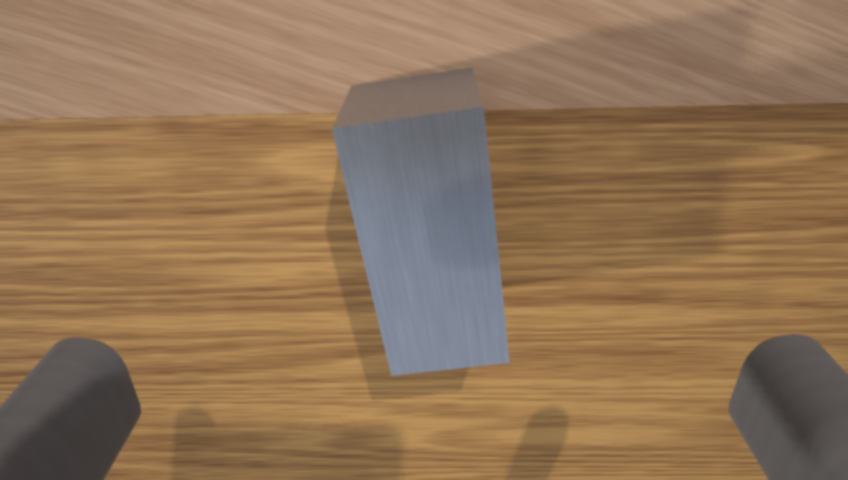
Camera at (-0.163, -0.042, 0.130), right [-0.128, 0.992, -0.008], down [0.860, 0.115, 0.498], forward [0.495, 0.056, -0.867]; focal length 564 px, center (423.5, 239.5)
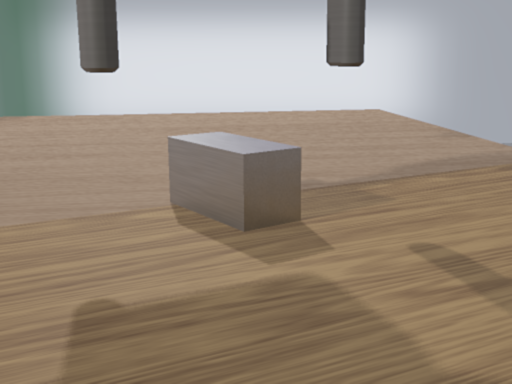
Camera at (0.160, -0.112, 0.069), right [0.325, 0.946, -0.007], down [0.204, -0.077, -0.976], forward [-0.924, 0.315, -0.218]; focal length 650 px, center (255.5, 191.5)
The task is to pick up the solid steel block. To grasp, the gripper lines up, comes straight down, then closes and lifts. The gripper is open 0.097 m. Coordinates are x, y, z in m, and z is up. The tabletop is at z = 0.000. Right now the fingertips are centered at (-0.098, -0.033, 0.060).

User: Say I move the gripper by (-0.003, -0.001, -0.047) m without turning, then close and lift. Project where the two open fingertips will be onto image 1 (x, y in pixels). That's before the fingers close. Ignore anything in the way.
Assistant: (222, 227) and (636, 224)

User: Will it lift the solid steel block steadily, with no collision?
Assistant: Yes

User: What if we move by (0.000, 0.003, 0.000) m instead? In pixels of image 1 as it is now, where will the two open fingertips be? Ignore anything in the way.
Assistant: (159, 379) and (750, 377)

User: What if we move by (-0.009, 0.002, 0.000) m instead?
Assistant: (146, 337) and (766, 335)
